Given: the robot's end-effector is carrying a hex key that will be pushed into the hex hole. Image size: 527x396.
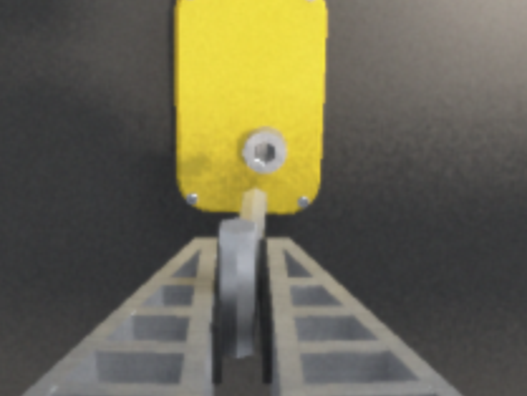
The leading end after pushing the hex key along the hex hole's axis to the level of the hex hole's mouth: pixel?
x=260, y=155
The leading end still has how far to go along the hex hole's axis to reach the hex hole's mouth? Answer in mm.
Unclear at this size: about 38 to 62 mm. A closer look would settle it.
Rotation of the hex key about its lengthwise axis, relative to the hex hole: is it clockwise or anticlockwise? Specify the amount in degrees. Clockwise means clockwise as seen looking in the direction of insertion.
Unclear from this view: probably between 4.0° clockwise and 26.0° anticlockwise. A closer look or another angle would help.
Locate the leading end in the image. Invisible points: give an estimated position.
x=255, y=199
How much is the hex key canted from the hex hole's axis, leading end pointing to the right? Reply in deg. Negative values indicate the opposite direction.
0.1
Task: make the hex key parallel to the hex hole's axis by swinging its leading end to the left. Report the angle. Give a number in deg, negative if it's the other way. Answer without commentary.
0.1
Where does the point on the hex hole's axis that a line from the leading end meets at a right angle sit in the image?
x=260, y=196
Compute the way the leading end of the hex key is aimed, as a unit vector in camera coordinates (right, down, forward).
[0.07, -0.38, 0.92]
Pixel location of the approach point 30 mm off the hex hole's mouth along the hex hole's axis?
x=261, y=182
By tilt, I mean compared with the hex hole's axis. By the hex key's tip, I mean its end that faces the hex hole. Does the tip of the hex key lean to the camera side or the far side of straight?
It leans to the camera side, by 2.9°.
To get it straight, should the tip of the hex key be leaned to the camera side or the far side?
Lean it 2.9° to the far side.
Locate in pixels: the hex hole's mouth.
x=264, y=153
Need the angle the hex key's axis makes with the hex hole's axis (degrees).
2.9°
